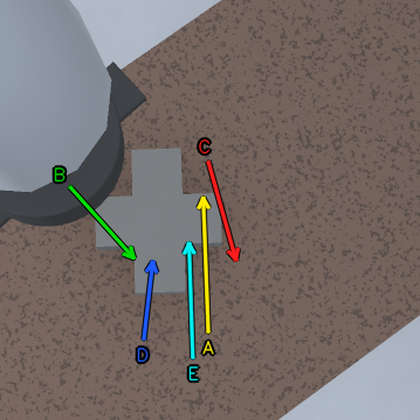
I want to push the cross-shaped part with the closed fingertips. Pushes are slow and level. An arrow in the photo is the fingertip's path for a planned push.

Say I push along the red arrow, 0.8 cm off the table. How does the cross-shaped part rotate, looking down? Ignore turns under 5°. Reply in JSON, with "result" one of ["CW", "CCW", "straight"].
{"result": "CW"}
